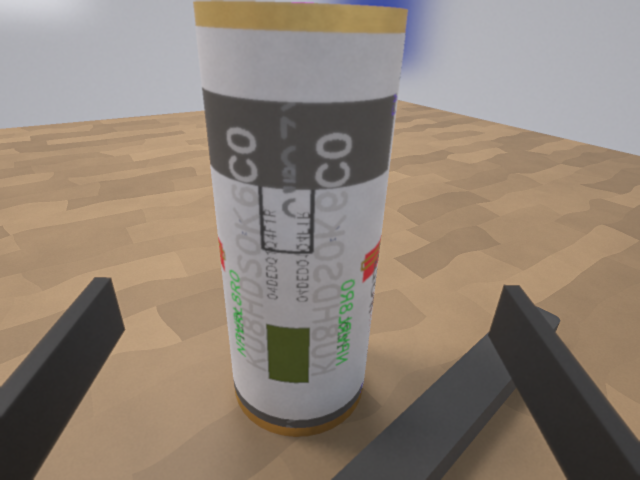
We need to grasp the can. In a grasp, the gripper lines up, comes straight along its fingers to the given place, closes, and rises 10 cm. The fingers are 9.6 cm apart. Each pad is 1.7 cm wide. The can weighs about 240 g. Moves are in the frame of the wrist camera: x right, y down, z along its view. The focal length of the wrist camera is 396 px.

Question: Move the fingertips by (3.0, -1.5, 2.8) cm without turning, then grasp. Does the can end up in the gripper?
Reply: No

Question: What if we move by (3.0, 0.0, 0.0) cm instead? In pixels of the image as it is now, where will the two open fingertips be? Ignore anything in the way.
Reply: (237, 303) and (610, 309)

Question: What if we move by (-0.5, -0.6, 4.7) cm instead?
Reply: (170, 267) and (426, 272)
